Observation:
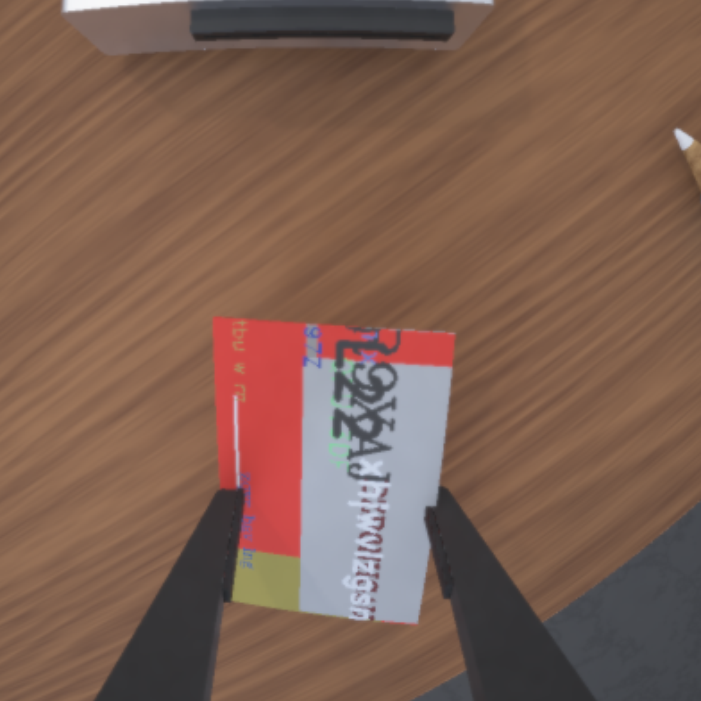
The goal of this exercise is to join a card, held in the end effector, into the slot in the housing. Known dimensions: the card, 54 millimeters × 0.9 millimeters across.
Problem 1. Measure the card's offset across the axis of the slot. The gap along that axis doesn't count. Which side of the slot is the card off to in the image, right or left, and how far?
Right, 1.2 mm
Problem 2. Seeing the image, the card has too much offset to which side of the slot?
The right
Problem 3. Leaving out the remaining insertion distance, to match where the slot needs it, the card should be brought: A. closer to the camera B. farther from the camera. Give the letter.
B
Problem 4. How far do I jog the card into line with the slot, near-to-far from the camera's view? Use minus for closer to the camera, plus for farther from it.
+3.4 mm
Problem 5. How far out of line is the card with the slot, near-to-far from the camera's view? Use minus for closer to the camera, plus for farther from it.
-3.4 mm
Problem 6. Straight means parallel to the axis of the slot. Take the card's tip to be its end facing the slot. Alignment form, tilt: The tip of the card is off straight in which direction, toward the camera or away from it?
The tip is off straight by 10° toward the camera.
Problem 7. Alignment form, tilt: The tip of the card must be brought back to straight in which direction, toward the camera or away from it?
The tip must be brought back 10° away from the camera.
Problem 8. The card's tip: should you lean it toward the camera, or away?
away
